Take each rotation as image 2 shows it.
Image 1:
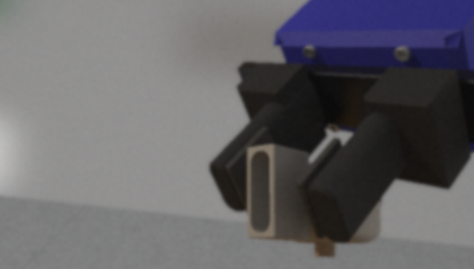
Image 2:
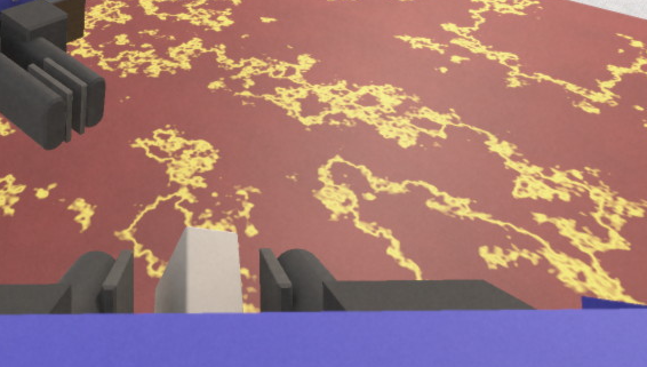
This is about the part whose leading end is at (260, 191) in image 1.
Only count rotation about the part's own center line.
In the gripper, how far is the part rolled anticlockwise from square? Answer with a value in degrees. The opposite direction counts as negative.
-15.5
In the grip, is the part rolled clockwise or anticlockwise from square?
clockwise
